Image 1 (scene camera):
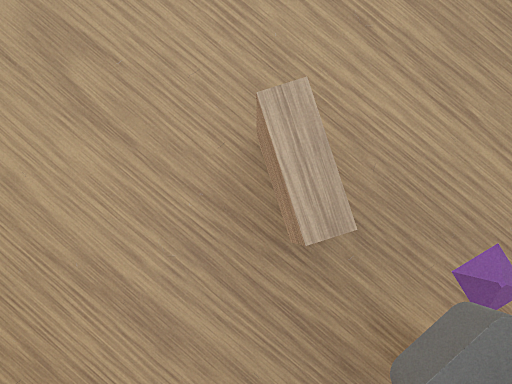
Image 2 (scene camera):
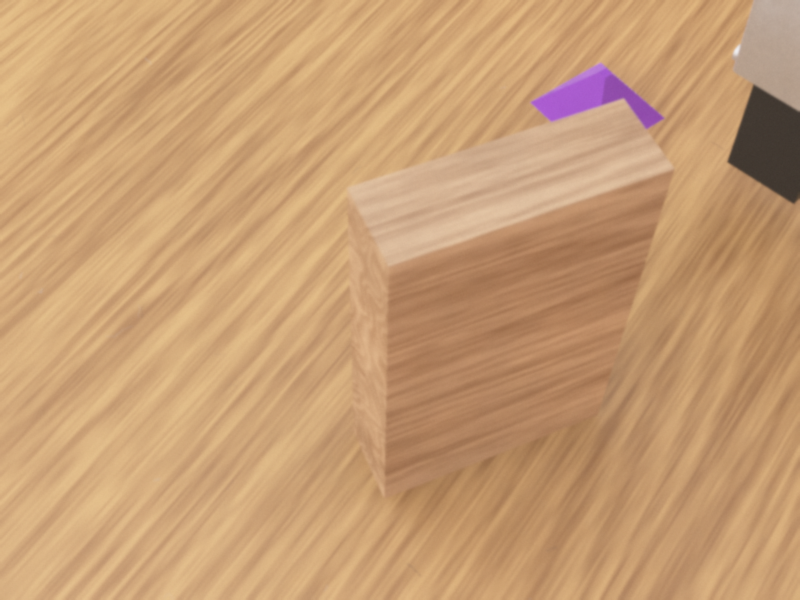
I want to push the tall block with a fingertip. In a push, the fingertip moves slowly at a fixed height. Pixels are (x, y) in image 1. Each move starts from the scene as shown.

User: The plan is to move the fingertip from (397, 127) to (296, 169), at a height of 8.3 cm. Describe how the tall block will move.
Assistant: It starts to tip over.

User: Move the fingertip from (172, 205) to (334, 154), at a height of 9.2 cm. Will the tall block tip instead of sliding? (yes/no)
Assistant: yes
